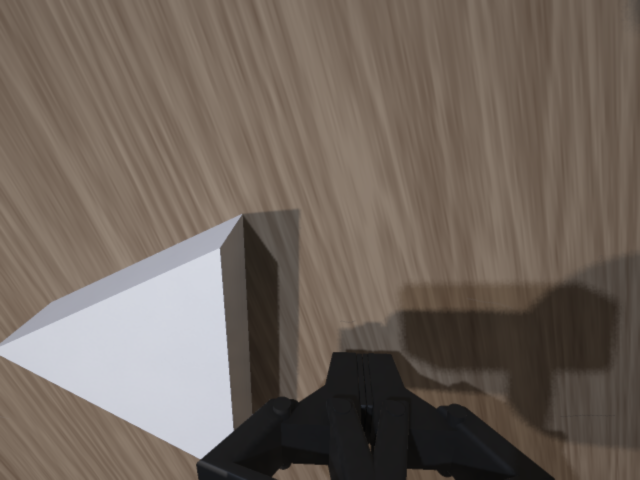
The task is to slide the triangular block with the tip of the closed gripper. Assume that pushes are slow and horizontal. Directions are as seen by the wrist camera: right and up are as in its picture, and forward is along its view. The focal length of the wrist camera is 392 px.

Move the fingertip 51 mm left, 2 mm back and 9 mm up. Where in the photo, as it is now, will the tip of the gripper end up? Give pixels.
(197, 343)

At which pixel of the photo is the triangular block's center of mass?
(168, 341)

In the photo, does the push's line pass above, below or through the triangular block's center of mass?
Through it

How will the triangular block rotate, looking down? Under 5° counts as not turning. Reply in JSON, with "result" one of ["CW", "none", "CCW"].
{"result": "none"}

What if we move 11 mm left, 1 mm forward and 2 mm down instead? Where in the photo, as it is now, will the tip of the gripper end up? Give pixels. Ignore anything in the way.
(326, 376)

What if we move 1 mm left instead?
(358, 370)
